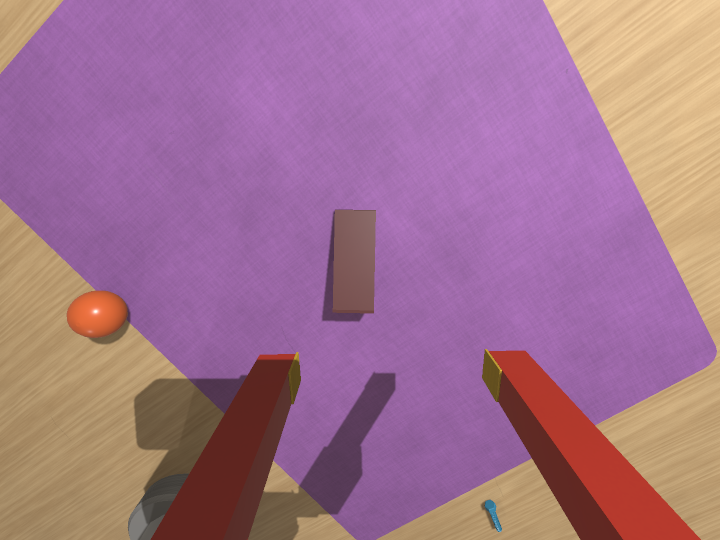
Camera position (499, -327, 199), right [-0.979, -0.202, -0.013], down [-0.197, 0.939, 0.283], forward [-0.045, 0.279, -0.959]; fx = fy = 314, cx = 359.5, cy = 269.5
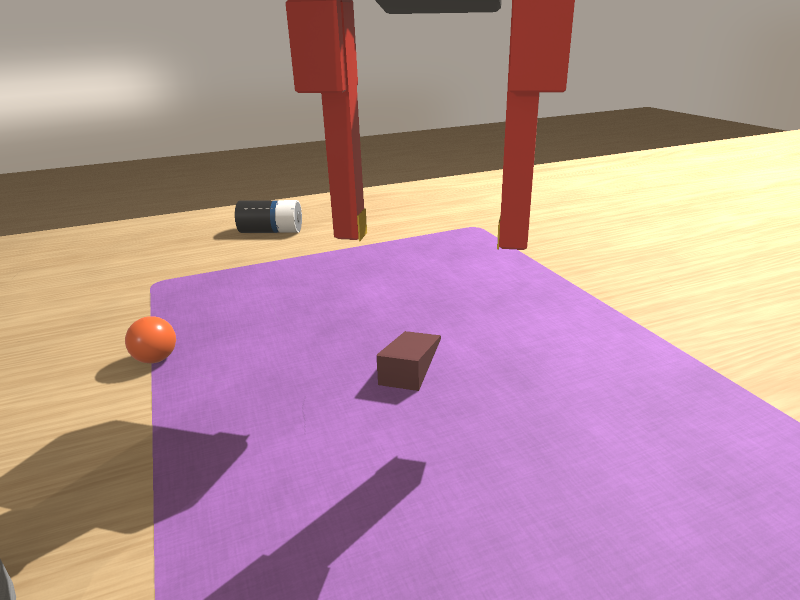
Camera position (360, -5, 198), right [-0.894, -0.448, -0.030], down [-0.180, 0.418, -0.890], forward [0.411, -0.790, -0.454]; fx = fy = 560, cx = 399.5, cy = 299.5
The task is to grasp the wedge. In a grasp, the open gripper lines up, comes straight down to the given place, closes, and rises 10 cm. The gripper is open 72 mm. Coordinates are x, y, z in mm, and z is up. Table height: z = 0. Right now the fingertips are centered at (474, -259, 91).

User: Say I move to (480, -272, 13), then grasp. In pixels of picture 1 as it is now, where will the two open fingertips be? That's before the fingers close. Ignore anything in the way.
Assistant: (317, 275) and (433, 272)

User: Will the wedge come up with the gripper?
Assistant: Yes.

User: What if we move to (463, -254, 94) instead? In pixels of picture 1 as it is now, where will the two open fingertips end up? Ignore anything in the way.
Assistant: (323, 386) and (508, 383)

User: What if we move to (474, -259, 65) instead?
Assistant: (310, 335) and (463, 332)
